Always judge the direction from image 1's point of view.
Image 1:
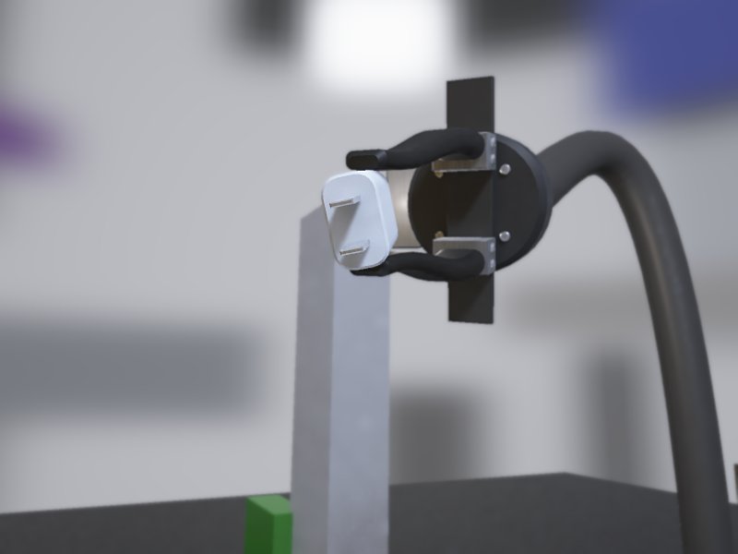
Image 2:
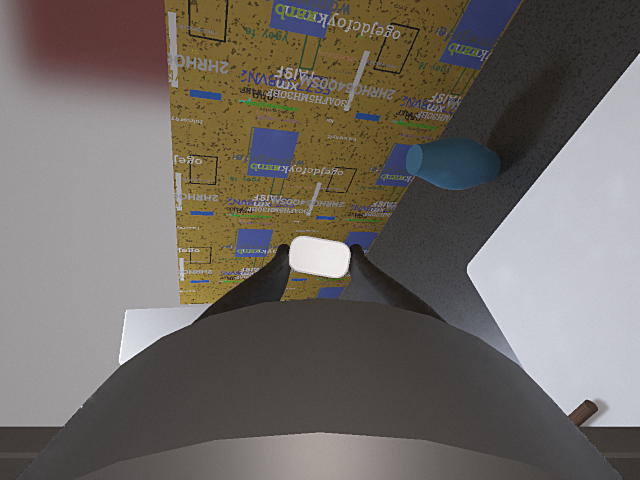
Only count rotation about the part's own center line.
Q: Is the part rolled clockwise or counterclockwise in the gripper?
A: counterclockwise
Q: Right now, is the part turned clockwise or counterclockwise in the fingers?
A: counterclockwise
